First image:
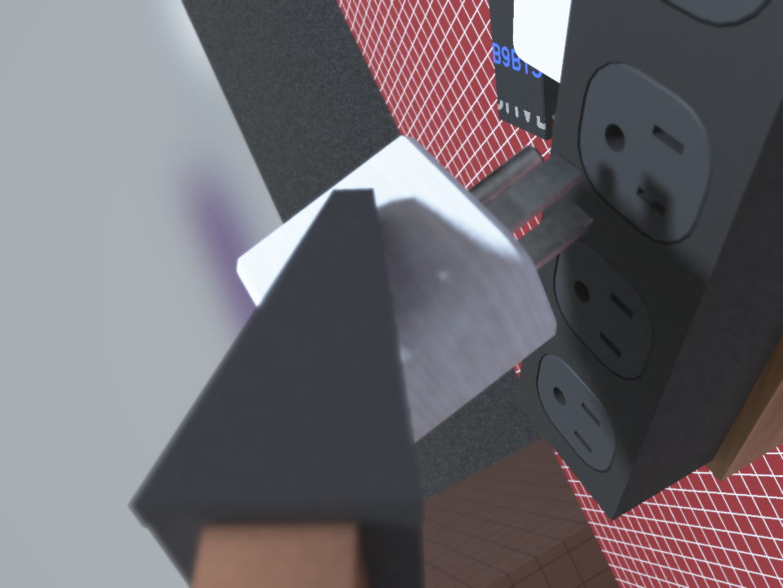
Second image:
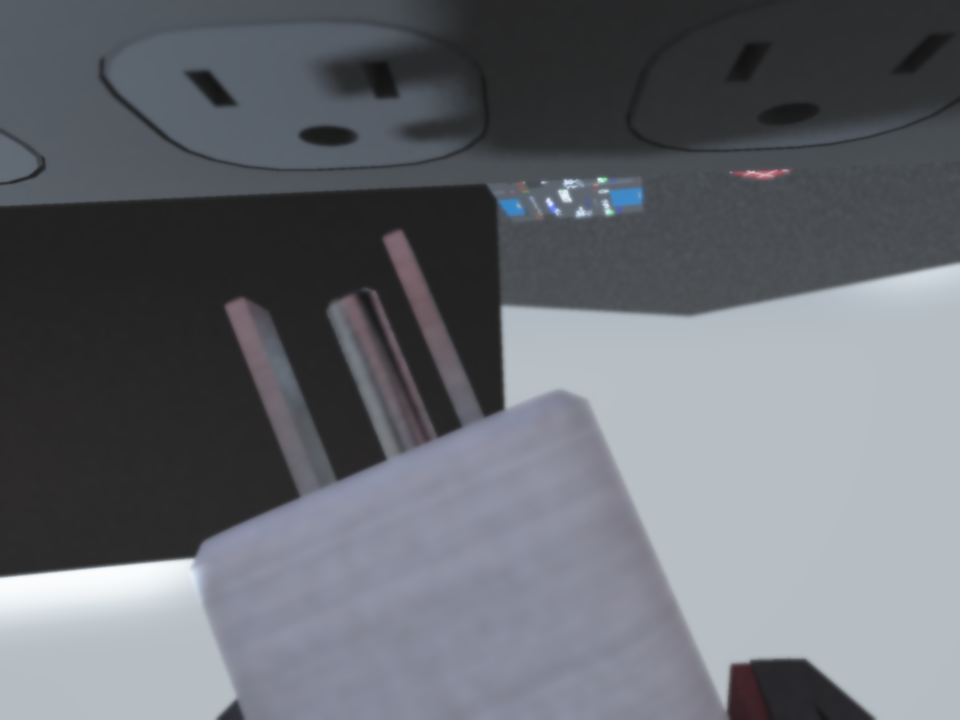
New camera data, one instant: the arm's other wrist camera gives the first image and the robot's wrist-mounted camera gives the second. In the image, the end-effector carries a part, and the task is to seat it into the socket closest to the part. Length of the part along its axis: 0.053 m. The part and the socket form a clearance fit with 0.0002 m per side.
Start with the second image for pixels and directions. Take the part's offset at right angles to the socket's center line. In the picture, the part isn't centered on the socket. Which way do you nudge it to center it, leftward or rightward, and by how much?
Leftward, 1.5 mm
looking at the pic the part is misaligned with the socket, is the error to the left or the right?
to the right
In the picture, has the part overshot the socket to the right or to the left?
It has overshot to the right.
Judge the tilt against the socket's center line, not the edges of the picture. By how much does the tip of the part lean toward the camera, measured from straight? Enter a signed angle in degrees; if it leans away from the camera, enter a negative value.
-6°
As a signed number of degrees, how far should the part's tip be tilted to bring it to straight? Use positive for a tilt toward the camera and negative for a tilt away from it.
+6°
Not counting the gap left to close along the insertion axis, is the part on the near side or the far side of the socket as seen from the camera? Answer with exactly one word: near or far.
far
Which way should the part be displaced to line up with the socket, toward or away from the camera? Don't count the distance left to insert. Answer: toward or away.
toward
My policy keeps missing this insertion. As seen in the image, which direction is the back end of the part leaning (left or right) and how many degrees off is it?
Right, 20 degrees
